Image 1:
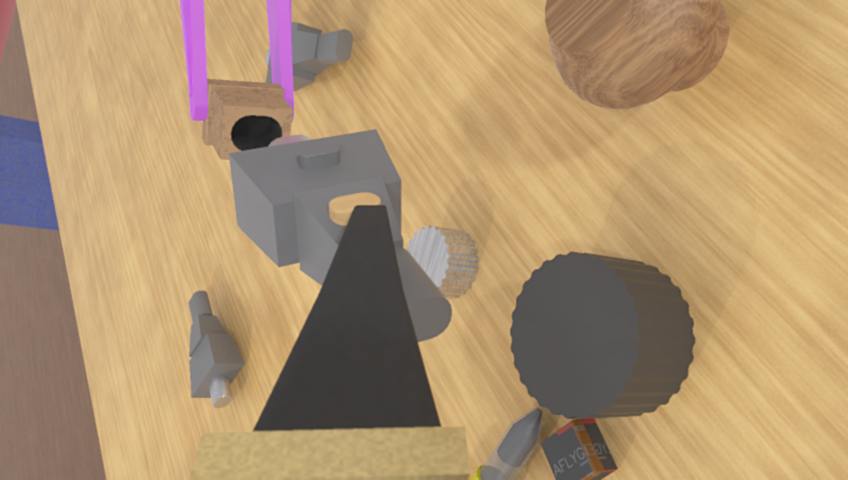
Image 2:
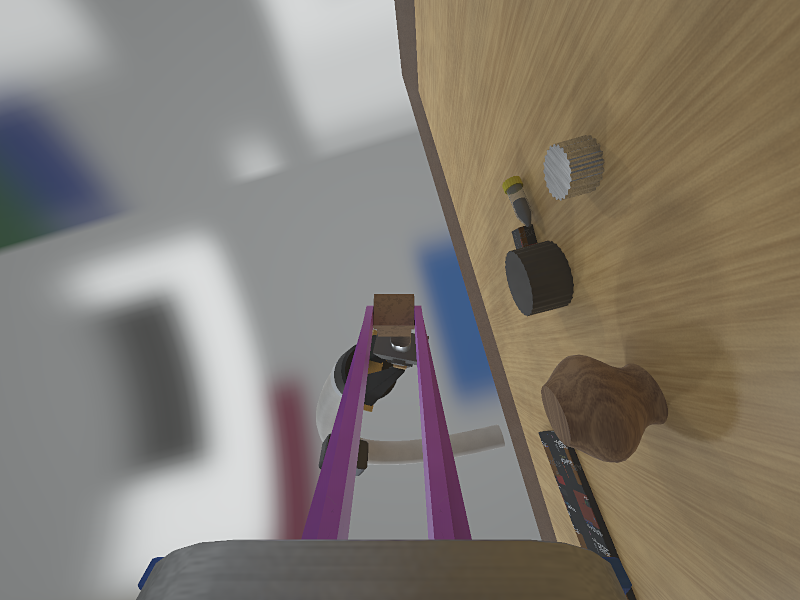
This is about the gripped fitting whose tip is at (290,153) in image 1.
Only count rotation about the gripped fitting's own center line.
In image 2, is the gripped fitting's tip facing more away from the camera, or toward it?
Toward
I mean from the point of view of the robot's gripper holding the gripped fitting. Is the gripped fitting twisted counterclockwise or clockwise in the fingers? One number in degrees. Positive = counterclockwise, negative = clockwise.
0.0
